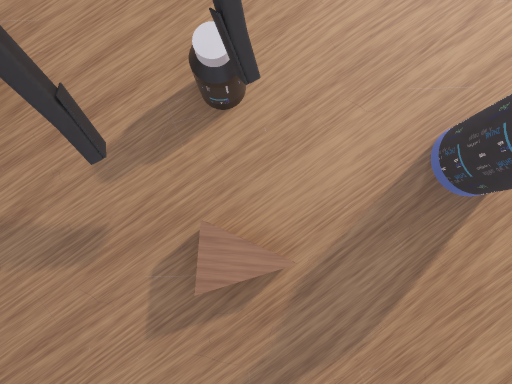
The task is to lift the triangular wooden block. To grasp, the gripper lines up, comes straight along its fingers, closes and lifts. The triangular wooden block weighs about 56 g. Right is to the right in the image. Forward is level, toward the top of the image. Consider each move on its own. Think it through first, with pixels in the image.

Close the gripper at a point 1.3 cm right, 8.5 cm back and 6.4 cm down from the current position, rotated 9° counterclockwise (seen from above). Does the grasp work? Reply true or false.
Open fingertips: (157, 289) and (256, 214)
Their height above the table: 4.8 cm
Way in: clear.
The fingers overlap it by 0.2 cm from their tips.
They meet a corner or a slope.
That's too steep for friction to hold.
Answer: false

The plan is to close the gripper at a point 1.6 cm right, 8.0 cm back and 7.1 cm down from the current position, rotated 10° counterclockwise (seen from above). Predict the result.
Open fingertips: (165, 281) and (259, 207)
Their height above the table: 4.2 cm
Way in: clear.
The fingers overlap it by 1.1 cm from their tips.
They meet a corner or a slope.
That's too steep for friction to hold.
Answer: It slips out of the fingers as they lift.
